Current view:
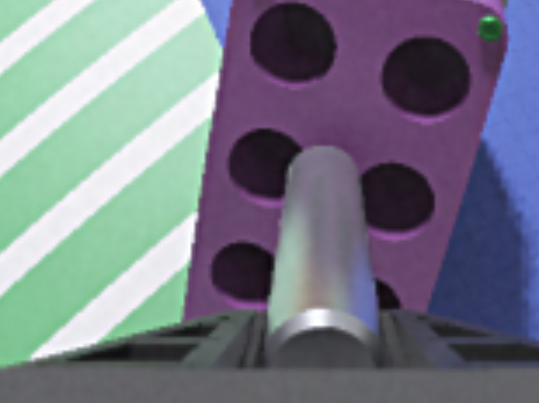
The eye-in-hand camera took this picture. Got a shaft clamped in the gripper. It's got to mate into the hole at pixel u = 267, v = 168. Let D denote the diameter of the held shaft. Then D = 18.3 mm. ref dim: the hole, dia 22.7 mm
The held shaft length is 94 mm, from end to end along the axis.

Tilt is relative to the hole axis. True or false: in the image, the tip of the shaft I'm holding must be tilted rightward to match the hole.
True
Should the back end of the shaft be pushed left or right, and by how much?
Left, 11°
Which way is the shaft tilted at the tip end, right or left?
Left
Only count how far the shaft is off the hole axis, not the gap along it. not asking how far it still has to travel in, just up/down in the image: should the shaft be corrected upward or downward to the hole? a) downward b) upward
a
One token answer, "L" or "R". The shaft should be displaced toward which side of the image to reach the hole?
L
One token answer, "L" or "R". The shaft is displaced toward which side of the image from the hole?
R
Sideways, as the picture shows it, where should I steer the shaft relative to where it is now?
Further left
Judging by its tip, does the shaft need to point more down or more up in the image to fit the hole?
up
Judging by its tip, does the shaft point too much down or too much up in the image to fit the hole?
down
